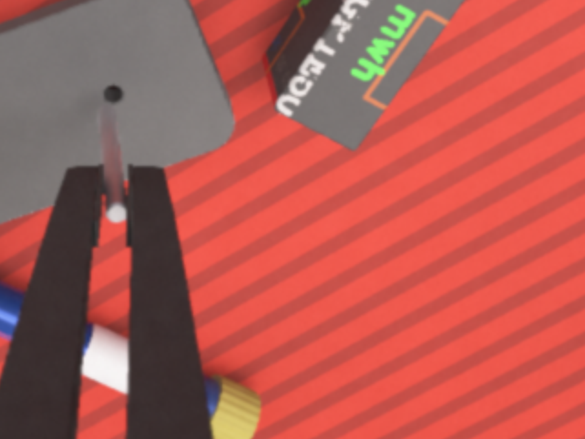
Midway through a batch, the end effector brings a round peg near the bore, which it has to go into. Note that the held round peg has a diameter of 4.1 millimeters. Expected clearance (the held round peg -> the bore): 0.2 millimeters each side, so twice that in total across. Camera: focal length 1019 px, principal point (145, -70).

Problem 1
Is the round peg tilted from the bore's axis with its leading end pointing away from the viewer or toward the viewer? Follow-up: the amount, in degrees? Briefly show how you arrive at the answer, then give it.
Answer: If it were straight, the round peg would be seen about 29° from end-on
It's seen about 27° from end-on
Its tail end leans 29 - 27 = 2° toward the viewer, so its leading end points away from the viewer
Answer: 2° away
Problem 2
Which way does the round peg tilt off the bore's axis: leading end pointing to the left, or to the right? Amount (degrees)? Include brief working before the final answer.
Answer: Leading end at (106, 111)
30 mm back along its center line: (113, 183)
If it were straight, that would be at (100, 187)
The difference has a component of 12.9 px to the right
At about 5.19 px/mm, that's 12.9 / 5.19 = 2.5 mm
Its tail end leans asin(2.5 / 30) = 5° that way, so its leading end points to the left
Answer: 5° left
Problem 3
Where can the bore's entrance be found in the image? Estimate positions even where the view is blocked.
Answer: (113, 94)
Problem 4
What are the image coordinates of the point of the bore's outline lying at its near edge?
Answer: (113, 85)
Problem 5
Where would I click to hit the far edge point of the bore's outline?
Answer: (112, 103)
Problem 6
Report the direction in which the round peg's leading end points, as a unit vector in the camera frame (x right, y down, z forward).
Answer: [-0.08, -0.29, 0.95]
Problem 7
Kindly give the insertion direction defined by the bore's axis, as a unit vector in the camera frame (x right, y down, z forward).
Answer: [0.00, -0.32, 0.95]
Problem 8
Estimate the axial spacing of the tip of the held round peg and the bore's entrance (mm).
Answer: 7.9
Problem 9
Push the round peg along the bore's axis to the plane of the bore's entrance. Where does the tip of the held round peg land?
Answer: (107, 95)
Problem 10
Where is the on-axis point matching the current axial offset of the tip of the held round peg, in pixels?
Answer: (112, 111)
